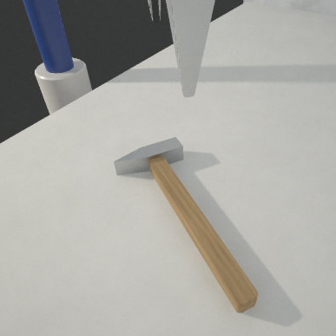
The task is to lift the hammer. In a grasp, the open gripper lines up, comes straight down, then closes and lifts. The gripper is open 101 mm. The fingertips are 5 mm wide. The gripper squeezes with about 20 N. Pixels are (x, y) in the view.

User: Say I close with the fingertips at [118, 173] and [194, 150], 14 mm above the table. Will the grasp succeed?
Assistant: Yes.
